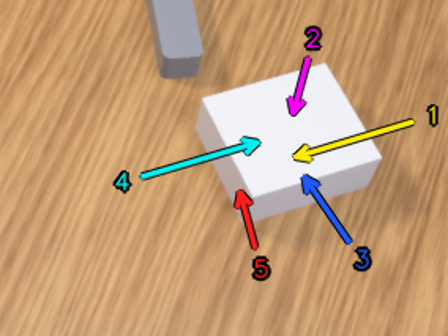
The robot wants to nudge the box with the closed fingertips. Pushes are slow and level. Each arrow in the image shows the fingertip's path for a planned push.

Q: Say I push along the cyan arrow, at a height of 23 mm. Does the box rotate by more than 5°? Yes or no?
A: No
